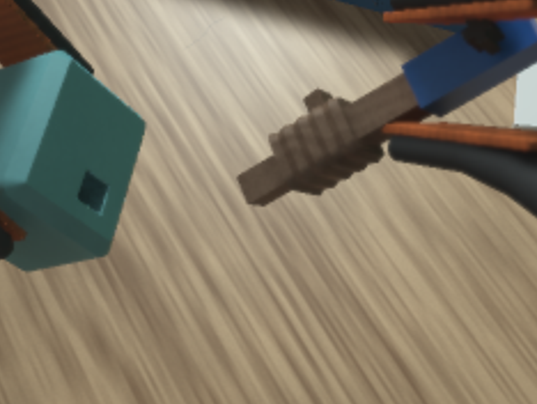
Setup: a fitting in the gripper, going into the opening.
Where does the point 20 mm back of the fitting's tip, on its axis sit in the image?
(368, 123)
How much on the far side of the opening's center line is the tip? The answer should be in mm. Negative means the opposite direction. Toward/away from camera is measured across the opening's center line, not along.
5.5
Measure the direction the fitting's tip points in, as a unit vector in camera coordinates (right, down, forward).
[-0.84, 0.49, 0.22]
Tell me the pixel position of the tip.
(249, 191)
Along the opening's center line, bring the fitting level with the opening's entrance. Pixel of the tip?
(126, 219)
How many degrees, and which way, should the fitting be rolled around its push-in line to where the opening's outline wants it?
27° clockwise.
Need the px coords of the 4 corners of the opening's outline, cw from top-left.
(87, 169), (109, 186), (100, 213), (78, 197)
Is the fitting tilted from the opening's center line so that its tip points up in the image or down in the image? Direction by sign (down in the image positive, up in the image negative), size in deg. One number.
16
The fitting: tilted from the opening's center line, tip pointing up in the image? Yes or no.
No
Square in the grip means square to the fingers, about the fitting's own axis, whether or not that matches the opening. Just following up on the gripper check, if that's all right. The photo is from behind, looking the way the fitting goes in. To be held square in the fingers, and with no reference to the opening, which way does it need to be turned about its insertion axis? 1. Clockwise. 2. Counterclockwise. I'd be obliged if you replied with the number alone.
2
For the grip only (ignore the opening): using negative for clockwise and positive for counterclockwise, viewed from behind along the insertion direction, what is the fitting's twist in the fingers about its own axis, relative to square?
-13°
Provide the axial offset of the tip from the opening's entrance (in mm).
22.3 mm
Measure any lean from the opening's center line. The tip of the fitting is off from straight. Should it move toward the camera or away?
away
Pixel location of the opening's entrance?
(94, 191)
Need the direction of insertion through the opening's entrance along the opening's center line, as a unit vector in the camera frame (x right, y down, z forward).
[-0.89, 0.23, 0.40]
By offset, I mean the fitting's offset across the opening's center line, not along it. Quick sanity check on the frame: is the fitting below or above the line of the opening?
Below
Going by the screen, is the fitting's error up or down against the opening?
The error is down on the screen.
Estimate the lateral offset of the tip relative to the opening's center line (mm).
7.4 mm
